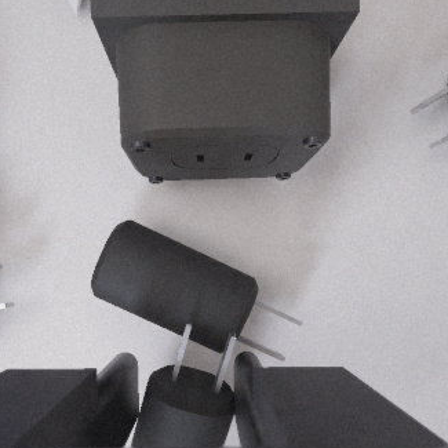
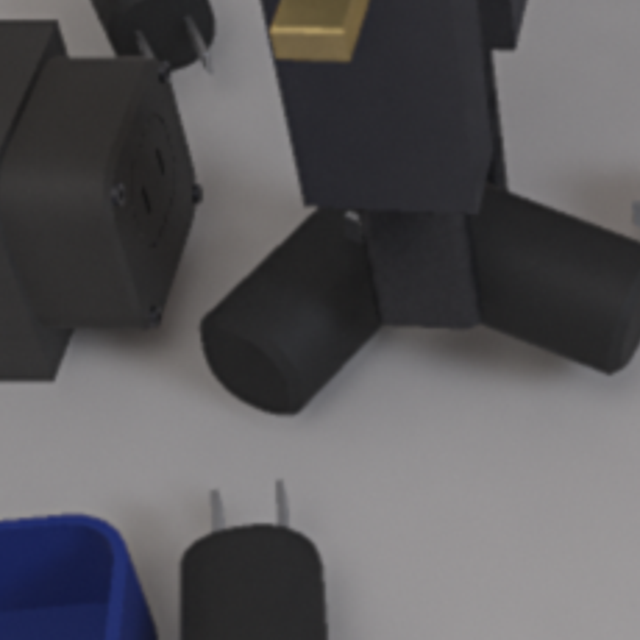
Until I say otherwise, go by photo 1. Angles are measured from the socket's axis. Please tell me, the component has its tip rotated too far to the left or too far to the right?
Too far to the right.

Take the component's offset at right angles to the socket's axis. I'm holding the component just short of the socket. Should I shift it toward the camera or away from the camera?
I should shift it toward the camera.

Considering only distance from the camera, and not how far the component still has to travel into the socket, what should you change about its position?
Move it closer to the camera

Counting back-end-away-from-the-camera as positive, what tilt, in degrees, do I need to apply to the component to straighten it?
-10 degrees

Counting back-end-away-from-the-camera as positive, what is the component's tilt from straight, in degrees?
10 degrees

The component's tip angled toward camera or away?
toward

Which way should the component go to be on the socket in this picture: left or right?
right

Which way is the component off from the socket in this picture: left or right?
left

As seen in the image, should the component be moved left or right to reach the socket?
Right
